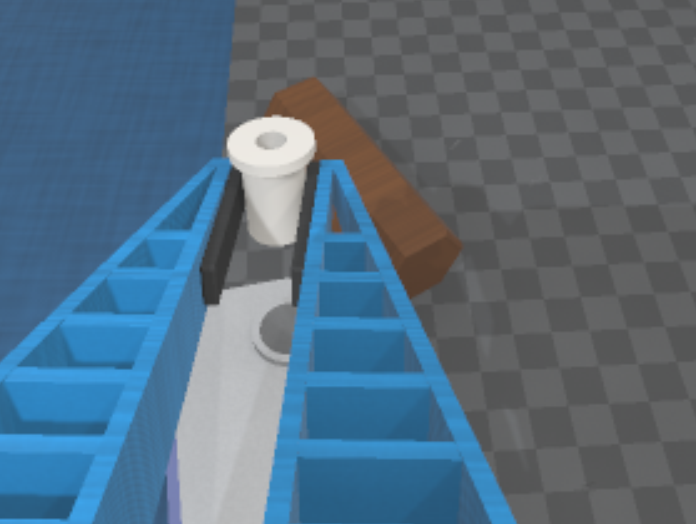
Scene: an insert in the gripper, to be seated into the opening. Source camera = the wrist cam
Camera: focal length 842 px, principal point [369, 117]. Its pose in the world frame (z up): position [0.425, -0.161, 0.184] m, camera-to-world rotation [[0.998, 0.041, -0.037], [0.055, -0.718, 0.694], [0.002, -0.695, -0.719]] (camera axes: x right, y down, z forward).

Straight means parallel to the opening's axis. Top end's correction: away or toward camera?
toward

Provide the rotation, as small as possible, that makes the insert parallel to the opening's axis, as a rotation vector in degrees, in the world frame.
[13, 1, 0]

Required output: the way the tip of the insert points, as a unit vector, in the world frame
[0.03, -0.22, -0.98]

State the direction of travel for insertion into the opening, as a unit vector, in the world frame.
[0.00, 0.00, -1.00]
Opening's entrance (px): [288, 328]
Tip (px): [278, 225]
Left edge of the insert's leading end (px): [248, 229]
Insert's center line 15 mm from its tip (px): [272, 152]
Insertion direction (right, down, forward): [0.00, 0.70, 0.72]
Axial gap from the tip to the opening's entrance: 33 mm
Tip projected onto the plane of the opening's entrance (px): [291, 328]
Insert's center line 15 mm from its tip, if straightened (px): [271, 167]
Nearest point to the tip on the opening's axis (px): [274, 225]
